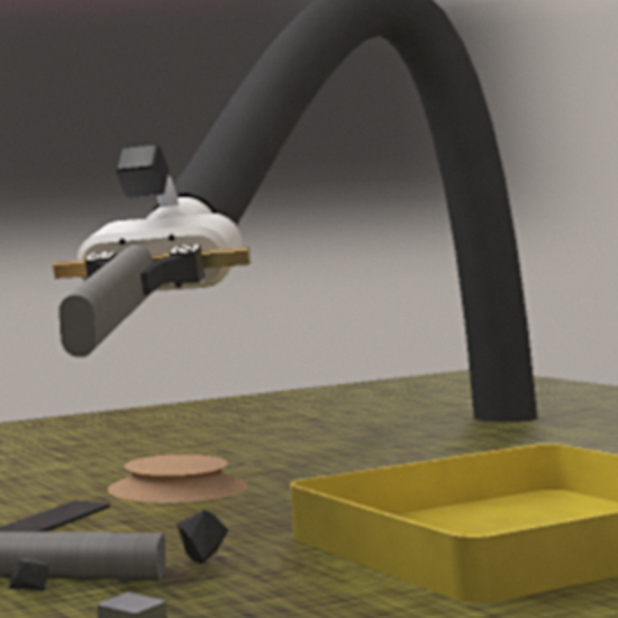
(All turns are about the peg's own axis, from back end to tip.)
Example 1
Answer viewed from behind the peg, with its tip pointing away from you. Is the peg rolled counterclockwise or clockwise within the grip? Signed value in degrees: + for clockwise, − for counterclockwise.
-5
